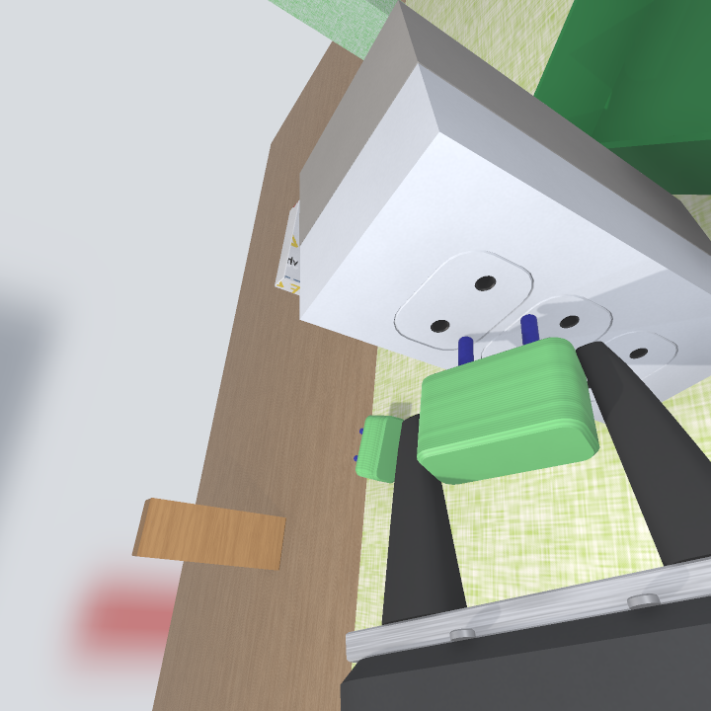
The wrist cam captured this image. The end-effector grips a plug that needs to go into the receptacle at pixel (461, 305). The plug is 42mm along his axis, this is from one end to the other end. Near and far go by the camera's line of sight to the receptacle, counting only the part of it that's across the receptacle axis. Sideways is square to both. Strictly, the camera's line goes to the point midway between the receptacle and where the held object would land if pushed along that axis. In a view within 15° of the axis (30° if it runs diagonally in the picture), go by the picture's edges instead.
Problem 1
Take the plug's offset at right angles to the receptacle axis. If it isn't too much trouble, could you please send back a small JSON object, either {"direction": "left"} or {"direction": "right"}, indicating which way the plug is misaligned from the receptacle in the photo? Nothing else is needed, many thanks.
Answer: {"direction": "right"}

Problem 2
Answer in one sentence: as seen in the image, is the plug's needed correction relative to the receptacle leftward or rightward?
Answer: Its needed correction is leftward.

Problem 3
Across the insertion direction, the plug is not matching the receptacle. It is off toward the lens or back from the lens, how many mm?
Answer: Back from the lens, 12.1 mm.

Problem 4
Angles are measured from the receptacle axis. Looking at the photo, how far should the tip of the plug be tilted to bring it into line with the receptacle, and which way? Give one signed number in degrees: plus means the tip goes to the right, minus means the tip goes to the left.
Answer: -10°

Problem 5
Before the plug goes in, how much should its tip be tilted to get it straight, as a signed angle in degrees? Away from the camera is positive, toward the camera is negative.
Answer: -7°

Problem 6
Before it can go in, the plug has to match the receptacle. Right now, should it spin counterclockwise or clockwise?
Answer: counterclockwise

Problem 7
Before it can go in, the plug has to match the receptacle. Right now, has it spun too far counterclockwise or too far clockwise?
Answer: clockwise
